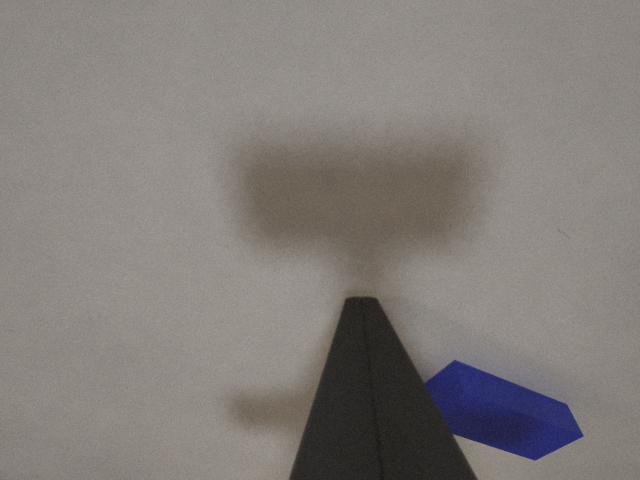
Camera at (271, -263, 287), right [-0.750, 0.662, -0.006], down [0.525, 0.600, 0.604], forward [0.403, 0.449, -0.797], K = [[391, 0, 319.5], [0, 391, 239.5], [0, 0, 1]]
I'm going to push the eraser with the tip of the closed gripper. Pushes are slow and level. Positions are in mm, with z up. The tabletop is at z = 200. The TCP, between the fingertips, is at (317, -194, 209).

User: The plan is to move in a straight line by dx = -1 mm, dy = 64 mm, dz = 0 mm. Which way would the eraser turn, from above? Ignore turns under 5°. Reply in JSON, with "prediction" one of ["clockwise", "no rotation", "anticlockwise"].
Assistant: {"prediction": "no rotation"}
